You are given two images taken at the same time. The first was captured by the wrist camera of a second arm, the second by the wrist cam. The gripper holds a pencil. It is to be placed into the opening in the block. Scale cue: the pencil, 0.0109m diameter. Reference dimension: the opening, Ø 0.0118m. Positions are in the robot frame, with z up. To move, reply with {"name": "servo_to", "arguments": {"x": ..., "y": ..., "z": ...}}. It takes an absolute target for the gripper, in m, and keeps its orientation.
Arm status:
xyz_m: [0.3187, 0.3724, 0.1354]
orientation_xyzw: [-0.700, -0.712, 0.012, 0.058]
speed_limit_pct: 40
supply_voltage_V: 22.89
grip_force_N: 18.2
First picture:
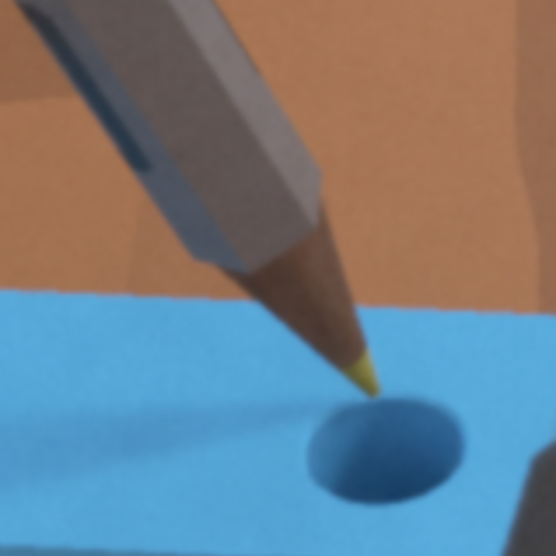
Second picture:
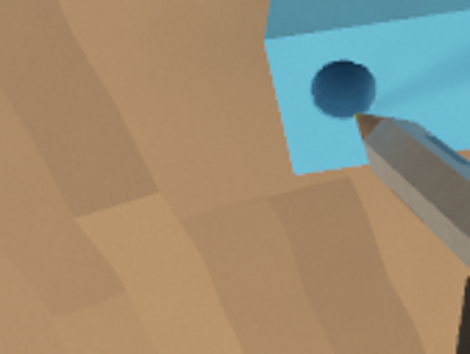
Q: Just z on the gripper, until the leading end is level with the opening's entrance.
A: {"name": "servo_to", "arguments": {"x": 0.3187, "y": 0.3724, "z": 0.1346}}
